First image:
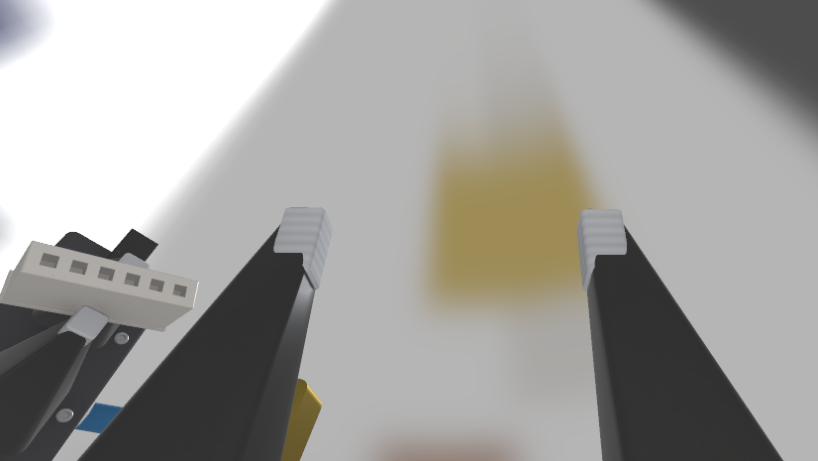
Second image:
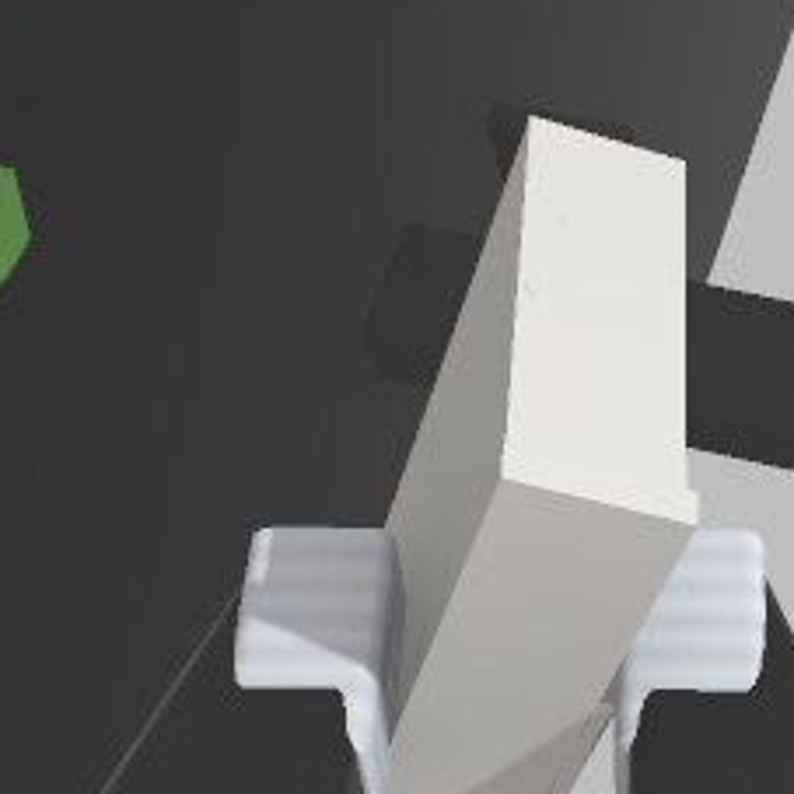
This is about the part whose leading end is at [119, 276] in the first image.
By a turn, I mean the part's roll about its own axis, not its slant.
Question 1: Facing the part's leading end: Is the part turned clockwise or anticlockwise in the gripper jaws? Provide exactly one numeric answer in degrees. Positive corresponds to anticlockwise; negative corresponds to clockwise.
+20
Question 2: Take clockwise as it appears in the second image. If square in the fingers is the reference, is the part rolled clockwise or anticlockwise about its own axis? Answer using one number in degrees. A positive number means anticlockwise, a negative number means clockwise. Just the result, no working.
-20
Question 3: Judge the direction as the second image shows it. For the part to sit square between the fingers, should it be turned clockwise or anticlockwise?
Anticlockwise
